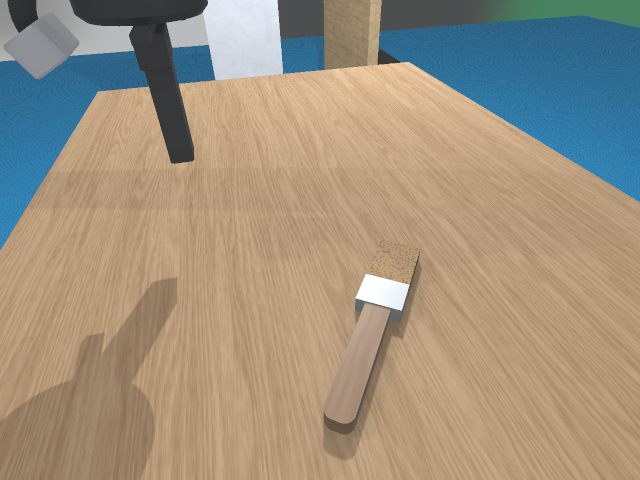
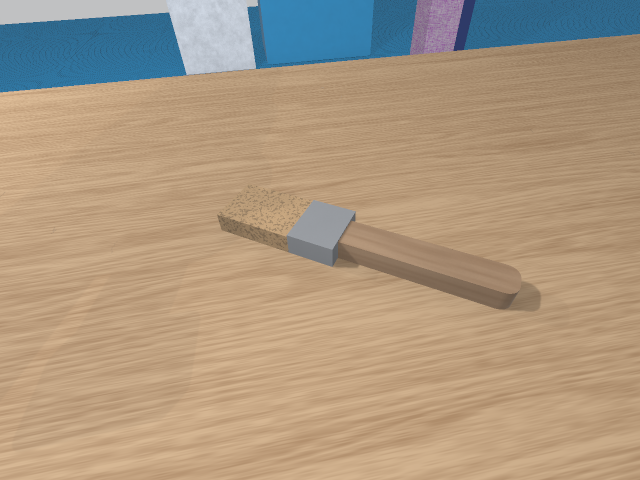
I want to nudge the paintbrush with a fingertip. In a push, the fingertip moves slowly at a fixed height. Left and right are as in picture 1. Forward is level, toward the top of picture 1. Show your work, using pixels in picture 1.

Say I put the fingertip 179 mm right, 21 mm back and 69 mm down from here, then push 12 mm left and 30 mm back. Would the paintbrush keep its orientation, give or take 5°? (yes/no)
Center of mass: [378, 309]
Path: [404, 237] to [395, 260]
The line of the push goes through the center of mass.
That leaves almost no lever to turn it.
Answer: yes
